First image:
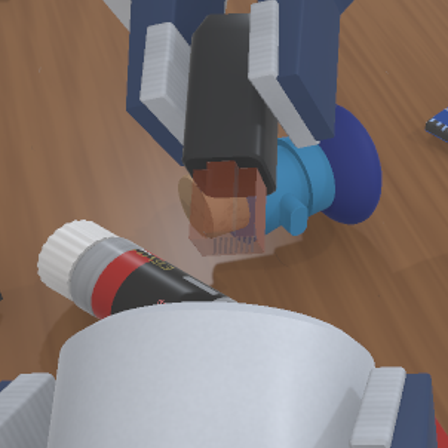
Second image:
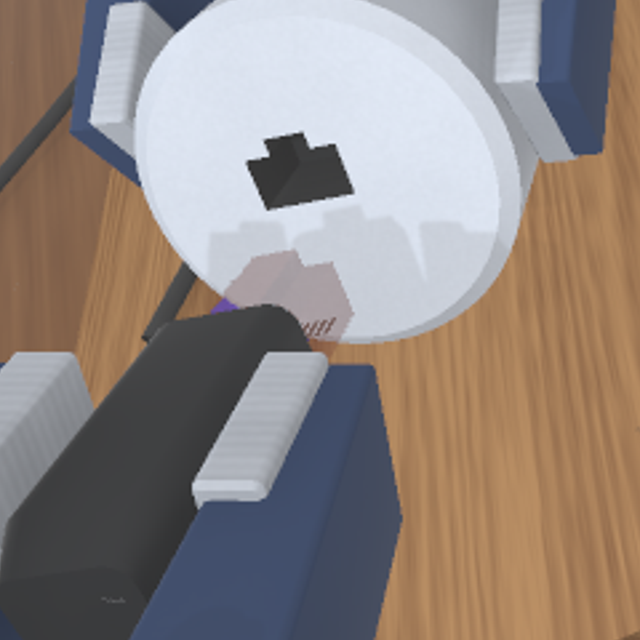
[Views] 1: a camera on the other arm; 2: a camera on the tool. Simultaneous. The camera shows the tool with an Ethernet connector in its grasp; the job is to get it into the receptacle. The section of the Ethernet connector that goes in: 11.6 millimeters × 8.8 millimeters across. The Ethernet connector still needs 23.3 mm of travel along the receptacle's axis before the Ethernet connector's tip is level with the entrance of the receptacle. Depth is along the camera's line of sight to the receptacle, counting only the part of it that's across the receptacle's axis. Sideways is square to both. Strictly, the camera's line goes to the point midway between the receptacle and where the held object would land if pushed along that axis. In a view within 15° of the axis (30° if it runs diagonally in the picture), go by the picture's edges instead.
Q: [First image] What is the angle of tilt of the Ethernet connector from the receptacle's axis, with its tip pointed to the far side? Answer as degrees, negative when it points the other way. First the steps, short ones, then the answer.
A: Tip at (227, 246)
50 mm back along its center line: (238, 36)
If it were straight, that would be at (236, 39)
The difference has a component of 3.8 px to the near side
At about 3.7 px/mm, that's 3.8 / 3.7 = 1.0 mm
Its rear end leans asin(1.0 / 50) = 1° that way, so its tip points to the far side
Final answer: 1

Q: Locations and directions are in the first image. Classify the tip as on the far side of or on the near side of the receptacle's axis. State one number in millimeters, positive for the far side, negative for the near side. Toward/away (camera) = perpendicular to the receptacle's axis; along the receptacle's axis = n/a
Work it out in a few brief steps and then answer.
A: The first image: tip at (227, 246), receptacle at (240, 352)
The second image: tip at (294, 295), receptacle at (300, 177)
Let g be the gap along the axis, d the offset away from the first image's camera, and s the offset to the right in the first image
s ≈ -2.8 mm
In the first image it looks 19.5 mm out along the axis: 0.93 g - 0.37 d = 19.5
In the second image it looks 6.4 mm across the axis (right is positive): 0.94 d - 0.35 s = 6.4
Solving: g = 23.3 mm, d = 5.8 mm
Final answer: 5.8
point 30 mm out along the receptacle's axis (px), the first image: (245, 200)
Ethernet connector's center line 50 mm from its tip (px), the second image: (89, 619)
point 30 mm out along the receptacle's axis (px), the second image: (218, 297)
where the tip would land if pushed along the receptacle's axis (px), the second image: (347, 204)
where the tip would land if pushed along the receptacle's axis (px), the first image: (222, 363)

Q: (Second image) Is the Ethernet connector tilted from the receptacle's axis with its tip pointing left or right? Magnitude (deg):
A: right, 1°
